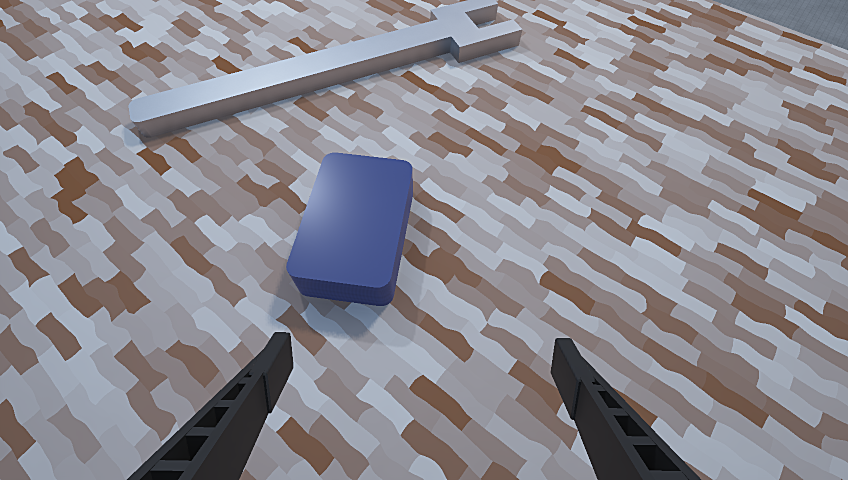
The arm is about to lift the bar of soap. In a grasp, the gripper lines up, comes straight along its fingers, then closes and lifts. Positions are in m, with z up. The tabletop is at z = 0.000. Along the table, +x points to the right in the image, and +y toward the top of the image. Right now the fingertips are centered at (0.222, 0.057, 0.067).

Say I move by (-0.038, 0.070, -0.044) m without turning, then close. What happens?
It's held firmly, and lifts cleanly.

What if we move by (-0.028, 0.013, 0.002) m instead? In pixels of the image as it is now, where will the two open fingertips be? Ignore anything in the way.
(211, 308) and (462, 313)

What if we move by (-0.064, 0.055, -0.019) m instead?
(173, 234) and (368, 238)

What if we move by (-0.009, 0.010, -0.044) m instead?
(302, 356) and (500, 360)

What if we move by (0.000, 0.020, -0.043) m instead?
(325, 333) and (518, 337)

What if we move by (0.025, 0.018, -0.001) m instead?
(373, 299) and (615, 304)

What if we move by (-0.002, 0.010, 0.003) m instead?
(287, 316) and (542, 321)

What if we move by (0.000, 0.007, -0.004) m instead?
(298, 333) and (545, 338)

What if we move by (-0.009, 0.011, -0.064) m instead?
(311, 367) and (490, 371)
